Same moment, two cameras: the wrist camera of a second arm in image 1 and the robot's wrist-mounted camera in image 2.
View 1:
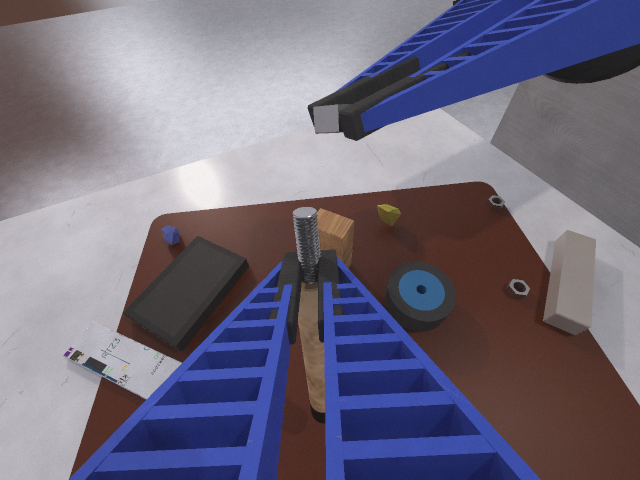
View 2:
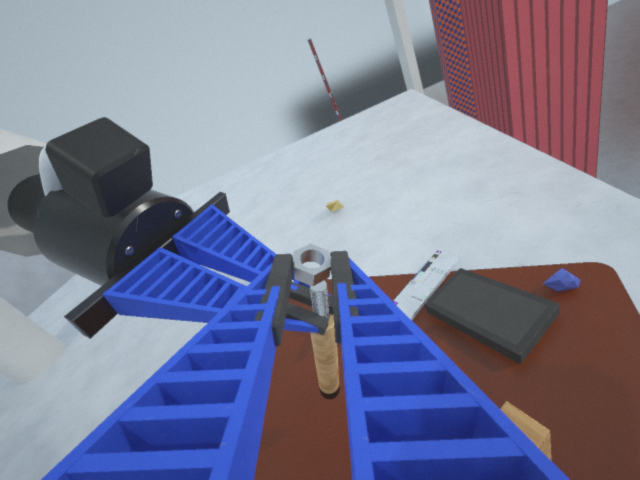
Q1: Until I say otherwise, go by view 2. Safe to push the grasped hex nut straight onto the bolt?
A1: Not yet. Tilt the grasped hex nut's tail end 8 degrees left and 5 degrees away from the camera, pivoting on its leading end. Move the grasped hex nut 2.2 mm right and 11.9 mm away from the camera. Then slide it straight on.
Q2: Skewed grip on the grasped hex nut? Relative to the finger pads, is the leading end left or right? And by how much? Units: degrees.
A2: 8 degrees left
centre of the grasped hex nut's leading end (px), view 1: x=337, y=132
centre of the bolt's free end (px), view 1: x=304, y=211
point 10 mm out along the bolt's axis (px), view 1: x=301, y=181
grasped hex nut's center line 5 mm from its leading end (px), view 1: x=336, y=113
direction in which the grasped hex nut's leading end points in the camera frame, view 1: [0.06, 0.93, 0.37]
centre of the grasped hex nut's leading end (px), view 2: x=311, y=270
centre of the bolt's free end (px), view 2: x=318, y=285
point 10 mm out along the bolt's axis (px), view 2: x=316, y=269
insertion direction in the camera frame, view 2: [0.06, 0.75, 0.66]
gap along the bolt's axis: 22.6 mm
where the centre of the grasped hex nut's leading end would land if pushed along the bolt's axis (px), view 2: x=315, y=307
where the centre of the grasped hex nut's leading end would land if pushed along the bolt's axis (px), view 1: x=339, y=204
